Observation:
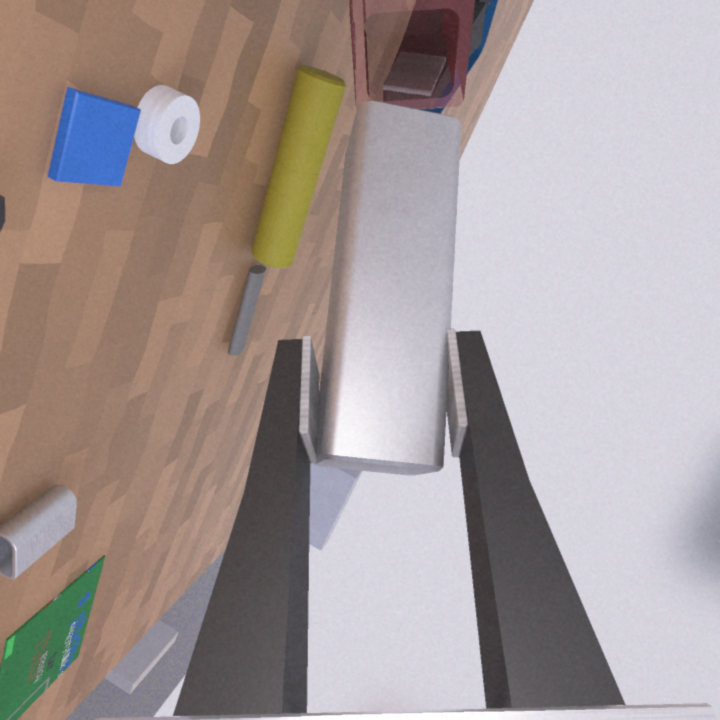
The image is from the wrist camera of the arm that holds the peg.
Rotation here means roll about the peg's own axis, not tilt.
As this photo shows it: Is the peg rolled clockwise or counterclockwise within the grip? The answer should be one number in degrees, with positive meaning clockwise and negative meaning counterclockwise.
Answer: +13
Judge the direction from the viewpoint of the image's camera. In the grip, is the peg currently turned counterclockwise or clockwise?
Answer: Clockwise
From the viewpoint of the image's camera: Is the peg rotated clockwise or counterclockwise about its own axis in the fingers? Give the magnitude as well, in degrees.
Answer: Clockwise, 13°
